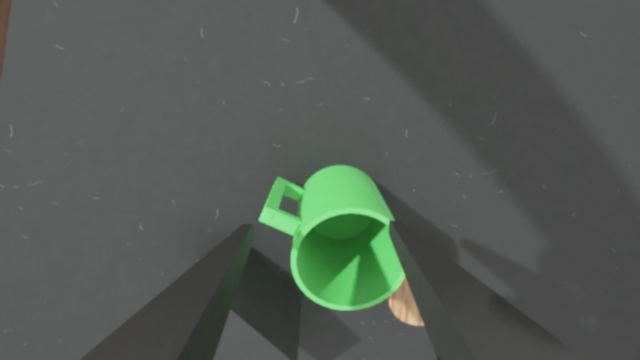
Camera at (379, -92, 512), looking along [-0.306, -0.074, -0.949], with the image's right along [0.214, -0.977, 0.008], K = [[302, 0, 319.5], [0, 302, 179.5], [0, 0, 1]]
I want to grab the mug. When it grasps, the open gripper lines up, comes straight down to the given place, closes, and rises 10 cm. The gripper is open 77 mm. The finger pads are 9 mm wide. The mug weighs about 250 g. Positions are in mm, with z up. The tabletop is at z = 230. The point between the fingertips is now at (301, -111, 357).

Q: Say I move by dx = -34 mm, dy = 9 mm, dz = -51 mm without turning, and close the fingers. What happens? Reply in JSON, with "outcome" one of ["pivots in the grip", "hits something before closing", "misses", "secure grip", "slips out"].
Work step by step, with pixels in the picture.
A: Open fingertips: (248, 234) and (349, 232)
Their height above the table: 75 mm
Way in: clear.
The fingers overlap it by 27 mm from their tips.
Width at the pads: 6 mm
Once gripped, the pads press on it head-on.
Weight: about 250 g
Center of mass: (336, 221), 33 mm horizontally from the middle of where it's gripped
The pads can hold that.
Answer: {"outcome": "secure grip"}

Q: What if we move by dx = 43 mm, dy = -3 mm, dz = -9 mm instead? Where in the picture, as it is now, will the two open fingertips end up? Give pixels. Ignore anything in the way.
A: (273, 155) and (411, 152)

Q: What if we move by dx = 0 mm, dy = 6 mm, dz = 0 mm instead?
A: (242, 227) and (377, 224)

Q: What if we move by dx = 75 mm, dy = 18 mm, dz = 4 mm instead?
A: (238, 90) and (399, 86)

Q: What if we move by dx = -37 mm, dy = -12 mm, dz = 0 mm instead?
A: (265, 286) and (390, 283)

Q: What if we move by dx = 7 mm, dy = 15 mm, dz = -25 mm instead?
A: (239, 197) and (359, 194)

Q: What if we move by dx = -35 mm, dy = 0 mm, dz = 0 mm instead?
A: (245, 280) and (372, 277)

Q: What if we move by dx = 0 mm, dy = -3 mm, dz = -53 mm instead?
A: (272, 196) and (376, 194)

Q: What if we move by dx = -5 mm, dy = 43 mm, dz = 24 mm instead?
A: (154, 245) and (311, 241)
